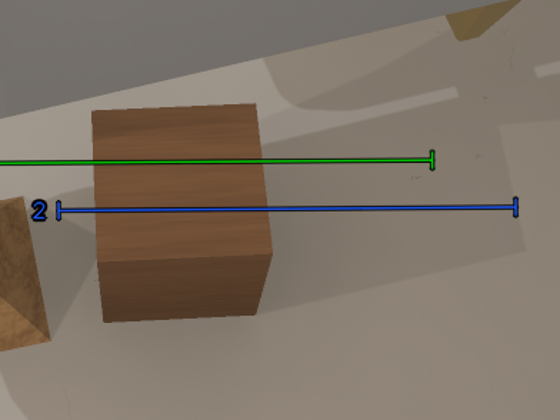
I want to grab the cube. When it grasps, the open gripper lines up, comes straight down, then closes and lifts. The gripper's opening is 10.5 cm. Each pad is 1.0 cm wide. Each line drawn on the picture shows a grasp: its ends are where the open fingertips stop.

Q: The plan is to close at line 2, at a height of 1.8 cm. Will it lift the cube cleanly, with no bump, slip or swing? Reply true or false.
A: true
